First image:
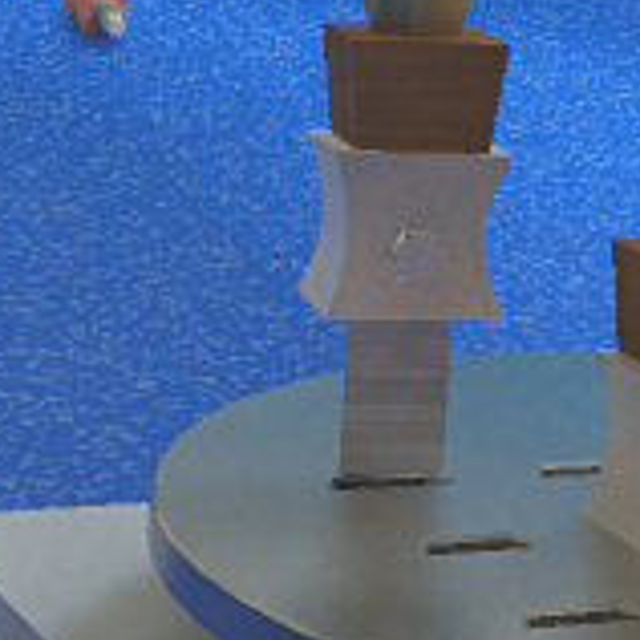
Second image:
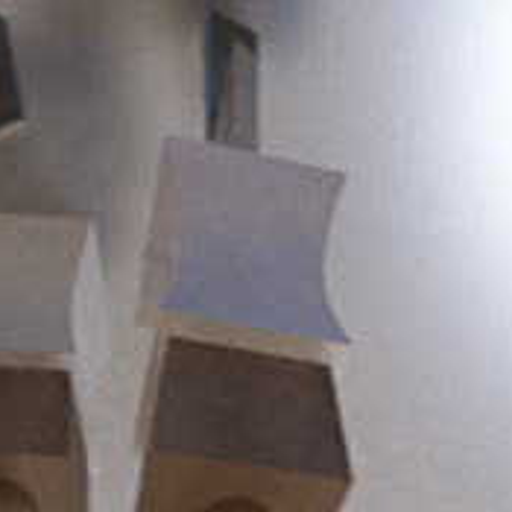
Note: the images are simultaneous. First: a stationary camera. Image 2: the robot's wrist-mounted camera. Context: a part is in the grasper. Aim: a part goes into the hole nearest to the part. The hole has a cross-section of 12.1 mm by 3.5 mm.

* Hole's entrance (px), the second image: (231, 87)
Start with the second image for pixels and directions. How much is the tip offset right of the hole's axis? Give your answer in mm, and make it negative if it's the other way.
+0.4
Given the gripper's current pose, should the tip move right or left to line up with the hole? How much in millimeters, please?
Left, 0.4 mm
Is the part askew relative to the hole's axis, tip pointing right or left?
Left
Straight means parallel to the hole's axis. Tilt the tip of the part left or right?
Right
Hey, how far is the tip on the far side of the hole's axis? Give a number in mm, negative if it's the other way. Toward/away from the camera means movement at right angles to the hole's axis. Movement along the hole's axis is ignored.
+0.2
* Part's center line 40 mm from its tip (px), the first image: (414, 50)
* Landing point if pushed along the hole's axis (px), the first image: (387, 478)
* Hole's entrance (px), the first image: (386, 479)
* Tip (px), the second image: (235, 97)
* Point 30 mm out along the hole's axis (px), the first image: (411, 167)
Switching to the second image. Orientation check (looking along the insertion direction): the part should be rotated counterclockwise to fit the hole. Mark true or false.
True
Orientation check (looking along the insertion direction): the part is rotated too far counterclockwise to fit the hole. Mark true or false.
False
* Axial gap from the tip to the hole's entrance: 0.8 mm
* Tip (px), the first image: (388, 470)
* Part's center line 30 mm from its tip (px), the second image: (232, 396)
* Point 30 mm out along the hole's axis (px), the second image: (212, 385)
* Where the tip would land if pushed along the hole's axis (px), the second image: (235, 90)
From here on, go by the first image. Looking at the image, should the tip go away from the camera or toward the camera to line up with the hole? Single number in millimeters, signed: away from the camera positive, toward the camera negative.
-0.5
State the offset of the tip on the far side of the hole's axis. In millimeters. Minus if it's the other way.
+0.5
